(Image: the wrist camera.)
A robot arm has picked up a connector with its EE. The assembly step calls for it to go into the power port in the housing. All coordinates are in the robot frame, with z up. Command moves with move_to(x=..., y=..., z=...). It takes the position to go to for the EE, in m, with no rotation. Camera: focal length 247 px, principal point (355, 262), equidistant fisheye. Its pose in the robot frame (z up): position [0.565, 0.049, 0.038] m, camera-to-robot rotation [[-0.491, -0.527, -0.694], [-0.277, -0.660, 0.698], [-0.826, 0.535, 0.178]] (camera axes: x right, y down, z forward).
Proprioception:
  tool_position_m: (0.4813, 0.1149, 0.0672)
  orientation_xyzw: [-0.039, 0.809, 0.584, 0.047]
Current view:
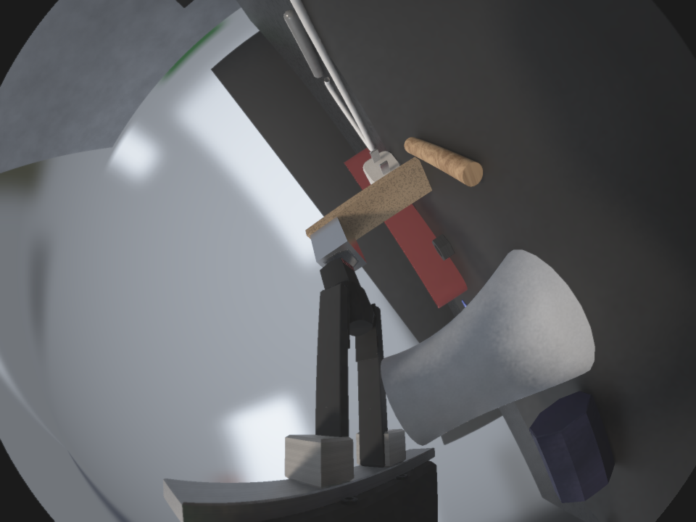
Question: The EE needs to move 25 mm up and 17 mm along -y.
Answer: move_to(x=0.4813, y=0.0979, z=0.0922)
